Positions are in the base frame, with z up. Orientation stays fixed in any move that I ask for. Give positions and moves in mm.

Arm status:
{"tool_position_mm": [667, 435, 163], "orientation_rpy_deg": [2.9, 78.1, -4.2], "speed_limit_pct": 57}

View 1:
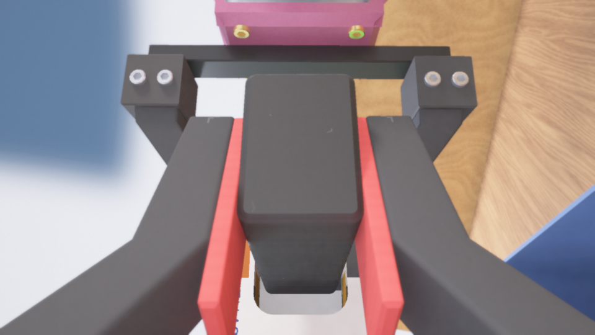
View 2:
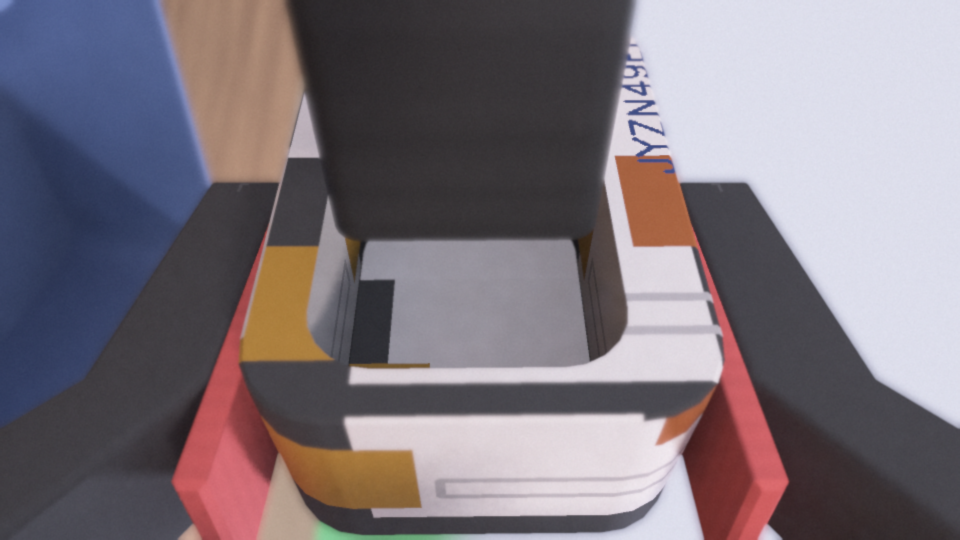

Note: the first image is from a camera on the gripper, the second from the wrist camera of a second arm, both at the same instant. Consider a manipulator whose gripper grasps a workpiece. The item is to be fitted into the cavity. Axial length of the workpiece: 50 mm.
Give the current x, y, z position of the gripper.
[667, 435, 163]
